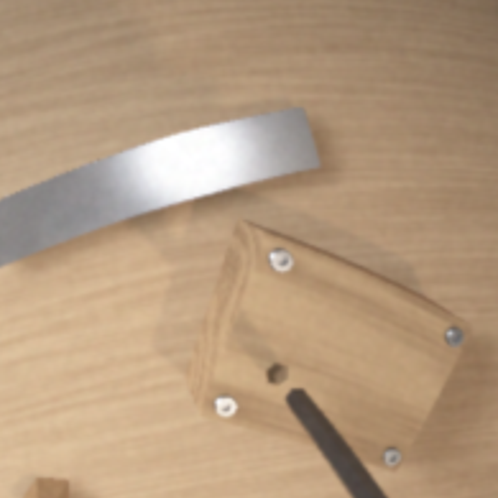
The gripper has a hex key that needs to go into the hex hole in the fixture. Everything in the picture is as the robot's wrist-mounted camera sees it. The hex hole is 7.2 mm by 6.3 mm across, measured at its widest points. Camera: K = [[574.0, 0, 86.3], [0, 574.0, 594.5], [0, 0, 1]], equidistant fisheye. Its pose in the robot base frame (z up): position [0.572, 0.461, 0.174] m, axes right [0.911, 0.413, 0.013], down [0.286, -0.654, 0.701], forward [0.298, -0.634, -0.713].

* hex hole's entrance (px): x=278, y=375
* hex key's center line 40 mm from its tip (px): x=359, y=484
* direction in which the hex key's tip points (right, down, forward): [-0.05, -0.70, 0.71]
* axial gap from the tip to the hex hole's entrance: 13 mm
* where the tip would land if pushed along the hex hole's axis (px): x=281, y=378
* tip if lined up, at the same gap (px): x=292, y=394
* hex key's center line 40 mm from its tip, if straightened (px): x=353, y=482

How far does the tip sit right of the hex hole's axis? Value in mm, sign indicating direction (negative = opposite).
1

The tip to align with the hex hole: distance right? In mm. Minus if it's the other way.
-1

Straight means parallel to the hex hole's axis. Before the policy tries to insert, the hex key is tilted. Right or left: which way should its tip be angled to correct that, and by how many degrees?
Right, 2 degrees

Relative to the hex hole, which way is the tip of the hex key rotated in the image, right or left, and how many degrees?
Left, 2 degrees

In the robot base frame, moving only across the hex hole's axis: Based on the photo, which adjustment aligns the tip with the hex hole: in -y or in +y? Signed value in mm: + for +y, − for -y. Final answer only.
0

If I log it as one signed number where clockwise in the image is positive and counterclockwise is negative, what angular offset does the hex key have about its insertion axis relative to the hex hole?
-16°

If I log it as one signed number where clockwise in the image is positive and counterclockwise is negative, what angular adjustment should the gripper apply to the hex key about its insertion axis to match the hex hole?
16°

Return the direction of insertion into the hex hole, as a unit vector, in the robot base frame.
[0.00, 0.00, -1.00]

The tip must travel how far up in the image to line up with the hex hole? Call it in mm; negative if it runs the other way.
1

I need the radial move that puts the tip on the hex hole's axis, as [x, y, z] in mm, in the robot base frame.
[-1.4, 0.4, 0.0]
